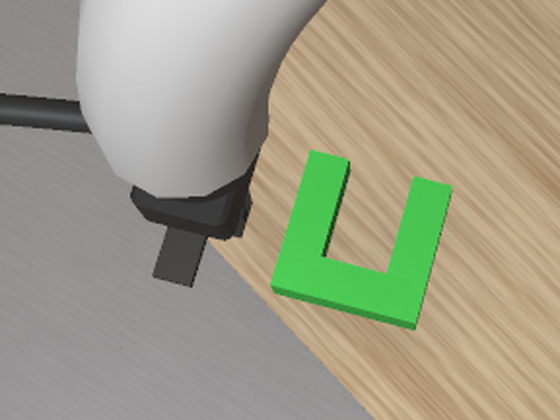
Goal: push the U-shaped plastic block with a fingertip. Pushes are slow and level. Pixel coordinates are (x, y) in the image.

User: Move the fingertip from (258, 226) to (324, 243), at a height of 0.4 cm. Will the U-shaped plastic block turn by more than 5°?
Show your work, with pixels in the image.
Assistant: In the image, it goes mostly right.
The center of mass is at (360, 249).
The push's line passes through the center of mass.
Pushing right, through the center of mass, slides it with almost no turn.
Answer: No
